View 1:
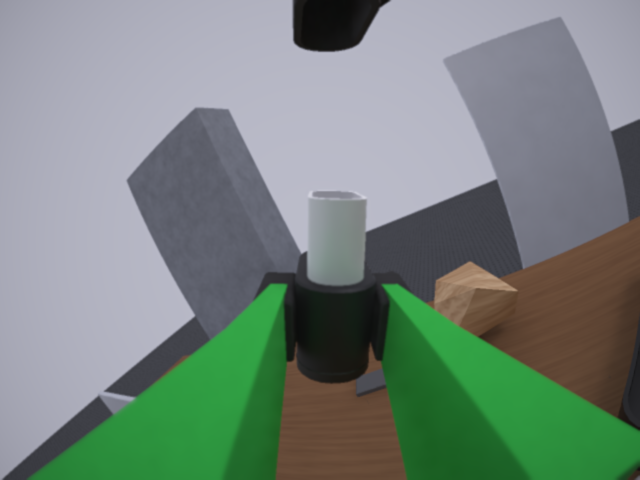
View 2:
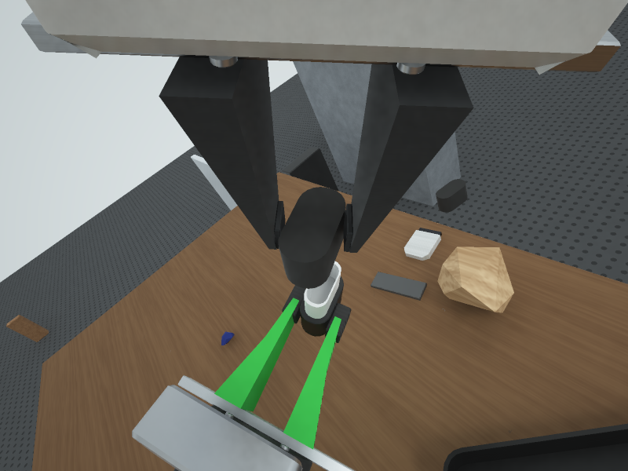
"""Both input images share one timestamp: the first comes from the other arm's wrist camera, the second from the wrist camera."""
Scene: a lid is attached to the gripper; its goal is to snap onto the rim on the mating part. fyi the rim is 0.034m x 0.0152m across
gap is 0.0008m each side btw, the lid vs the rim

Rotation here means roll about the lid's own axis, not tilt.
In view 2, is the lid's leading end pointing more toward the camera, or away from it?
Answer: away
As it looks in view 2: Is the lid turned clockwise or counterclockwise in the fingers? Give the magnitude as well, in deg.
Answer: clockwise, 18°
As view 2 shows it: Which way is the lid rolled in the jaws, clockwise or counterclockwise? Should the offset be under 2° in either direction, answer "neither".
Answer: clockwise
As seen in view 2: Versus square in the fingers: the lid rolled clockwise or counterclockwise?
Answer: clockwise
